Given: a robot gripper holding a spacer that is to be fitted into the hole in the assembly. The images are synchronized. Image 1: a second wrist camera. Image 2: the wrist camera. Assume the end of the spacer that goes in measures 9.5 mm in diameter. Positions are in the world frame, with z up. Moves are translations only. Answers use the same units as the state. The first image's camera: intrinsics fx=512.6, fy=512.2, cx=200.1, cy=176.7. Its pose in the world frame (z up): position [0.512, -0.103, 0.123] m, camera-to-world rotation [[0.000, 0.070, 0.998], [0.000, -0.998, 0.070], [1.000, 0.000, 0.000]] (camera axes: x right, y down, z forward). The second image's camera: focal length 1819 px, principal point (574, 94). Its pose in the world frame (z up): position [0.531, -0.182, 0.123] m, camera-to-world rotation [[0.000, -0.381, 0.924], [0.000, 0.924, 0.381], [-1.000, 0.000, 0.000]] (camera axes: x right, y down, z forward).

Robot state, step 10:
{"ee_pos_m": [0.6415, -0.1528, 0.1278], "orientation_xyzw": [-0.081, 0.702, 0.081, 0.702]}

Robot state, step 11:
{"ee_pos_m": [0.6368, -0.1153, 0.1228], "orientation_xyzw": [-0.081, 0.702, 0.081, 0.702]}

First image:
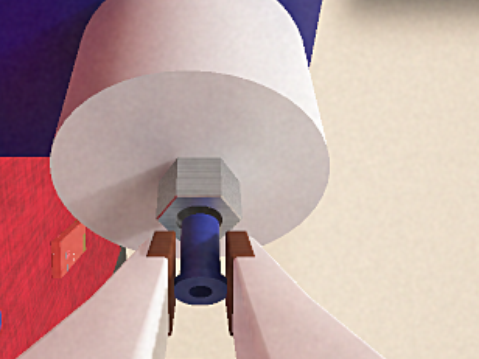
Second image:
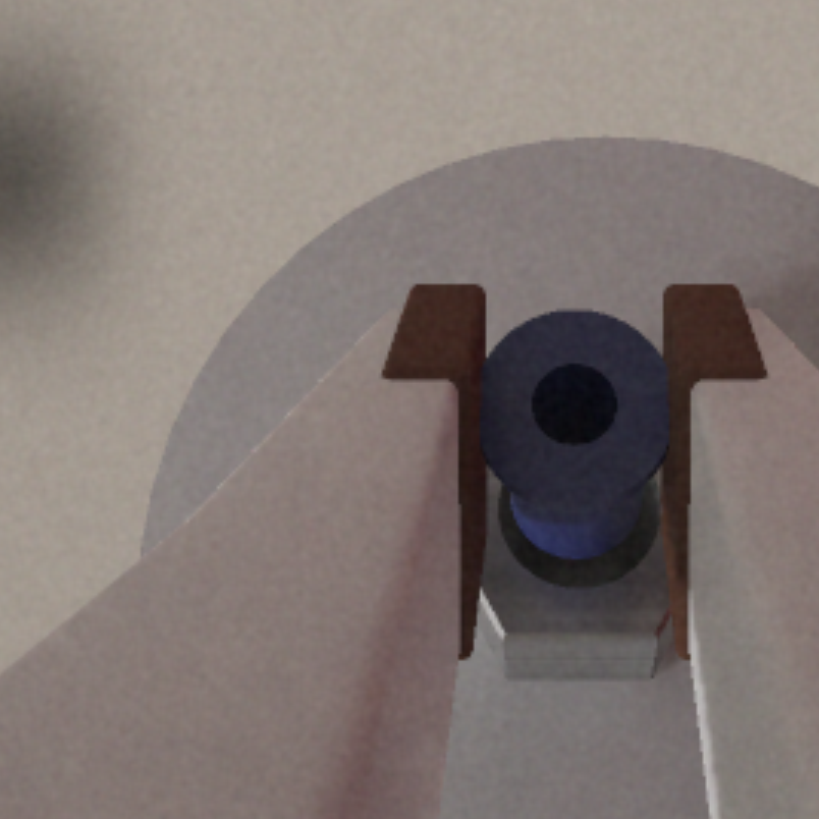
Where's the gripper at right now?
[0.6368, -0.1153, 0.1228]
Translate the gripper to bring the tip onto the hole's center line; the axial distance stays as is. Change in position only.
[-0.0005, 0.0004, -0.0002]
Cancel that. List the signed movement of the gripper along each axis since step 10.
[-0.0047, 0.0375, -0.0050]
